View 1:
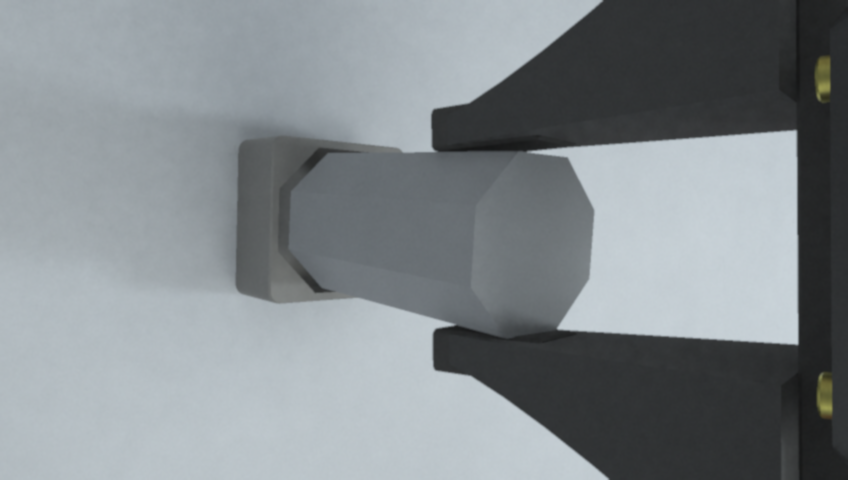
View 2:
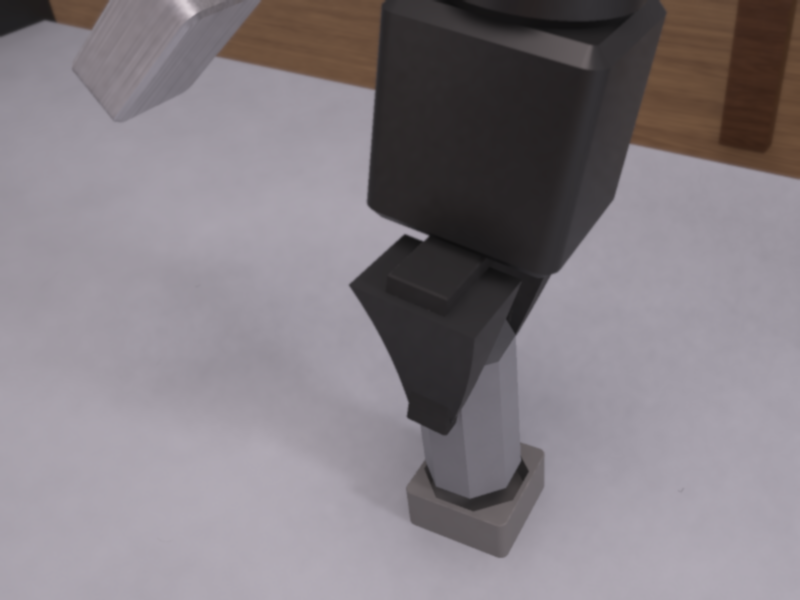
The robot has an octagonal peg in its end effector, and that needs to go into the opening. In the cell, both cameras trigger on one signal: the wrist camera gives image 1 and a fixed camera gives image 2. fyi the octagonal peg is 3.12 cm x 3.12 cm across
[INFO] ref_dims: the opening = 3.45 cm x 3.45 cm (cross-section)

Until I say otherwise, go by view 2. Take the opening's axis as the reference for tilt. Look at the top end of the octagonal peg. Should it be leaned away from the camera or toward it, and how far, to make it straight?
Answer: Away from the camera, 2 degrees
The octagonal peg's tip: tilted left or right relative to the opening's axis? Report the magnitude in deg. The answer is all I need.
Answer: right, 1 degree
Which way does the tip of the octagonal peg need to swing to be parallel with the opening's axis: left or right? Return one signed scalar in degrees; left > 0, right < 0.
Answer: 1
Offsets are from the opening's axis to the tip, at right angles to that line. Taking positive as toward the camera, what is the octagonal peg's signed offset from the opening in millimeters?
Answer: -1 mm
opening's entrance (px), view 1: (342, 221)
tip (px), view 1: (348, 221)
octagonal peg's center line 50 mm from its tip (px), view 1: (503, 241)
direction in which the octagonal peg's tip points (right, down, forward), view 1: [-0.65, -0.09, 0.76]
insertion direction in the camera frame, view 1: [-0.65, -0.06, 0.76]
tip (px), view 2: (472, 460)
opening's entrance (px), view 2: (476, 469)
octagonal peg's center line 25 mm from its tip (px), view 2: (468, 410)
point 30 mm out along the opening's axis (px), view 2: (472, 408)
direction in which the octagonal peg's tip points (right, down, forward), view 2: [0.11, 0.78, 0.61]
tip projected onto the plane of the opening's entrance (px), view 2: (473, 468)
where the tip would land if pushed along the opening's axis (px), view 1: (338, 220)
